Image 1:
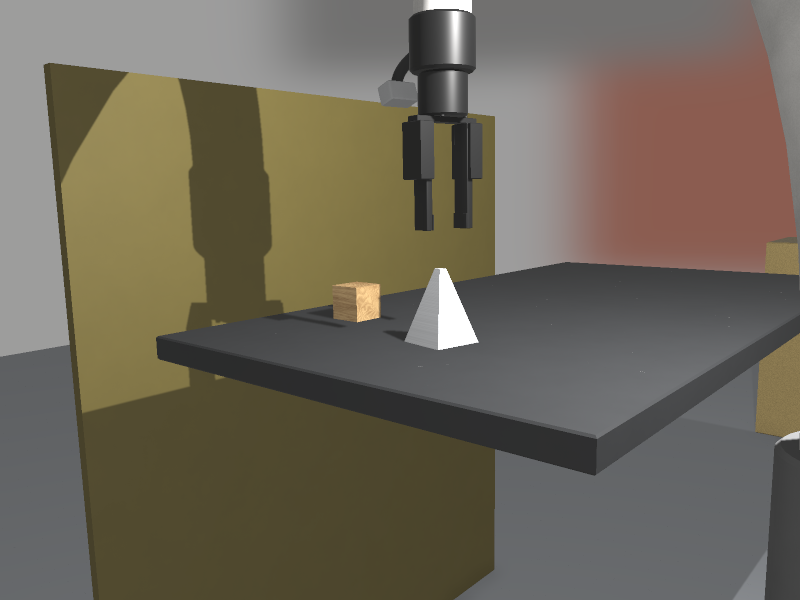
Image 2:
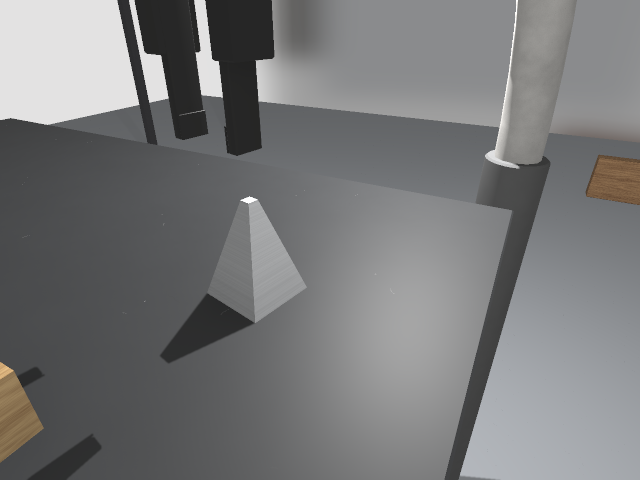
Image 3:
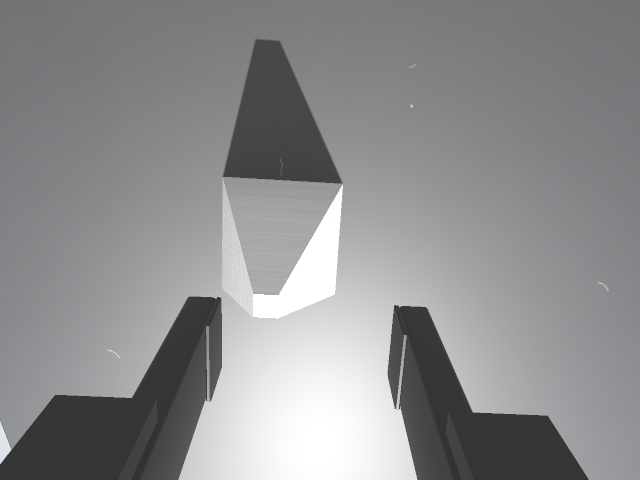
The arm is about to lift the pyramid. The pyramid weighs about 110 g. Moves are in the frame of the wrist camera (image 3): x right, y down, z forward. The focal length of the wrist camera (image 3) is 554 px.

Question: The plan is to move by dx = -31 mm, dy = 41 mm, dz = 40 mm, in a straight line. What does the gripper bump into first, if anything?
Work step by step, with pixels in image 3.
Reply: Path of the gripper's tip: (306, 336) to (222, 429)
Height above the table: 127 mm to 101 mm
Nothing is in the way.
Answer: Nothing

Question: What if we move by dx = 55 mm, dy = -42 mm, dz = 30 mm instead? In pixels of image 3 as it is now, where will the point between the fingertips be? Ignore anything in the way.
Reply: (468, 198)

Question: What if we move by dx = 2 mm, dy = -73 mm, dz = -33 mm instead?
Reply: (311, 45)

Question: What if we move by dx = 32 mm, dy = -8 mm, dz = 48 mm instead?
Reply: (393, 293)

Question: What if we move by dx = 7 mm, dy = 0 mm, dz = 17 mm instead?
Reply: (331, 327)
